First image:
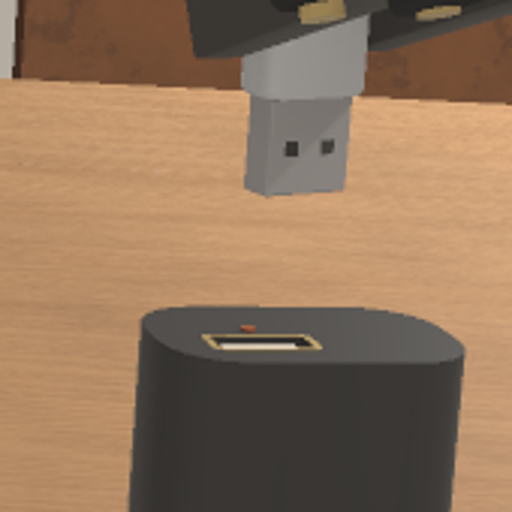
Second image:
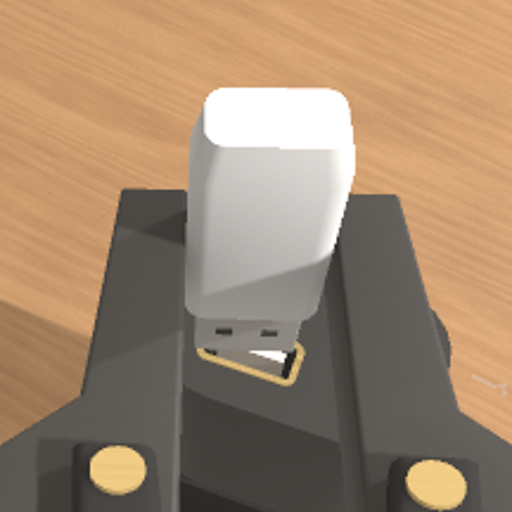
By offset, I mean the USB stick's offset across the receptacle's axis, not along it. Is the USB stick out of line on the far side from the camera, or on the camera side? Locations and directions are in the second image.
On the camera side, 6.9 mm.
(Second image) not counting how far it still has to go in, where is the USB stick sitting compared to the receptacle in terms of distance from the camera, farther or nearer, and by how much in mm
nearer, 6.9 mm
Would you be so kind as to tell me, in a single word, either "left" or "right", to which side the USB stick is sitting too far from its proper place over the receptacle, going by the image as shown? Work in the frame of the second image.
left
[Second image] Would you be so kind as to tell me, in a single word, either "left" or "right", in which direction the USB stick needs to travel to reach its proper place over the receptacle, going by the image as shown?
right
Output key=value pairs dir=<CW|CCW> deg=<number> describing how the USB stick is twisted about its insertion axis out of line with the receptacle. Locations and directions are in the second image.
dir=CCW deg=18
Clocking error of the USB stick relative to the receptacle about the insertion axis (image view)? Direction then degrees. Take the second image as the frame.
CCW 18 deg
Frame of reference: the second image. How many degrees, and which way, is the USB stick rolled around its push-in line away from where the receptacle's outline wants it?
18° counterclockwise.
